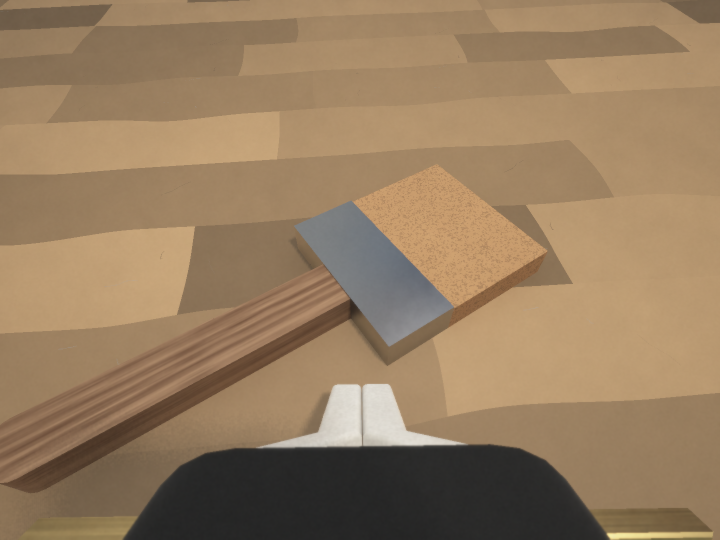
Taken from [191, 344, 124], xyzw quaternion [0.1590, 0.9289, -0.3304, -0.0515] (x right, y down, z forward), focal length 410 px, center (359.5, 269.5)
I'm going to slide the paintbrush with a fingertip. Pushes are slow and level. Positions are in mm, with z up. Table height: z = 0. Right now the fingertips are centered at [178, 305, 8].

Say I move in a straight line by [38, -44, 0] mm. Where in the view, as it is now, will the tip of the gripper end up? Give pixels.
[209, 327]

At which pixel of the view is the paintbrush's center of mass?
[349, 284]

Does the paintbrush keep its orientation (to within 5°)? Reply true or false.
false

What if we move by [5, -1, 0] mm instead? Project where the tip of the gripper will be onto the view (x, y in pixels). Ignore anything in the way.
[343, 417]

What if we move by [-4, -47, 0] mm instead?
[328, 285]
